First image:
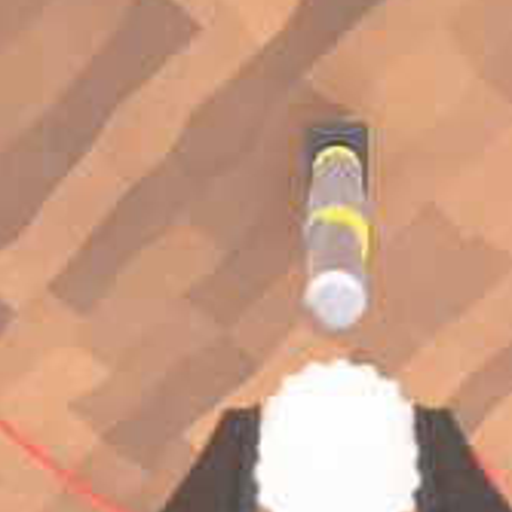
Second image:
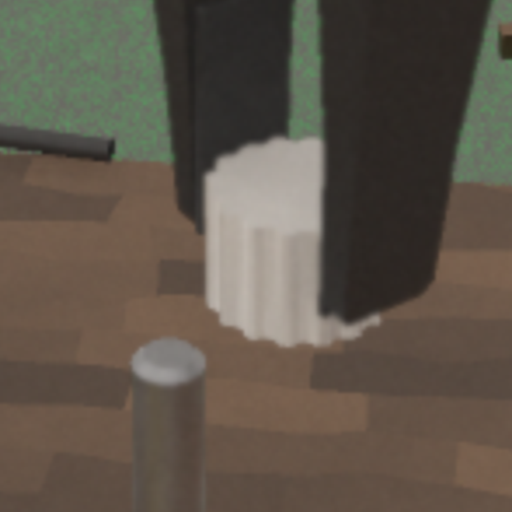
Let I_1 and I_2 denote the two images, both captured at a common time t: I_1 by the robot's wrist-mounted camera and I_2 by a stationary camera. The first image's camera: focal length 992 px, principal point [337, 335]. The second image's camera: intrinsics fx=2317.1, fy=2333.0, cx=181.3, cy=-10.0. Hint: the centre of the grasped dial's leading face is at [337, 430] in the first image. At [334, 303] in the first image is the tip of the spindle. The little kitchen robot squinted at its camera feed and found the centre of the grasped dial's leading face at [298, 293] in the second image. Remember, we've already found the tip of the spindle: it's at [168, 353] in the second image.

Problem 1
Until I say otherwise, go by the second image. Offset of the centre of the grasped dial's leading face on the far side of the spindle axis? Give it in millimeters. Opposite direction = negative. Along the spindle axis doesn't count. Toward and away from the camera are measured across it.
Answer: +12.1
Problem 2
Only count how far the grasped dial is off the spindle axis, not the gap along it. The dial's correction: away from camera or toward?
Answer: Toward the camera.
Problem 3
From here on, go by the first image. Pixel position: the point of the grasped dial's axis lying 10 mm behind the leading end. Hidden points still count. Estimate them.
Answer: [337, 461]
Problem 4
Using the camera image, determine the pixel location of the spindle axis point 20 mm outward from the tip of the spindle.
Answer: [334, 354]
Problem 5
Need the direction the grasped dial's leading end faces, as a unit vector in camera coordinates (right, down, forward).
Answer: [0.01, -0.32, 0.95]
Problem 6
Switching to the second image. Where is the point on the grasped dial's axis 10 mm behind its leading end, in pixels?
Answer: [299, 217]
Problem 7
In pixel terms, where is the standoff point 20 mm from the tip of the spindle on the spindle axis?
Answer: [168, 193]
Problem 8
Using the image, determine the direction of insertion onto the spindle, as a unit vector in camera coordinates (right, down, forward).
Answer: [0.00, 0.91, 0.42]
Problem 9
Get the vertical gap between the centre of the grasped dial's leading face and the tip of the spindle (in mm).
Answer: 0.3 mm
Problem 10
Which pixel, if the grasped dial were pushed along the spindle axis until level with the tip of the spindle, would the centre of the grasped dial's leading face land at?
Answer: [298, 295]
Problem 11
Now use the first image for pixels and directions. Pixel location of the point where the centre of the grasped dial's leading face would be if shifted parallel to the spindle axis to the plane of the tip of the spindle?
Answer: [337, 429]
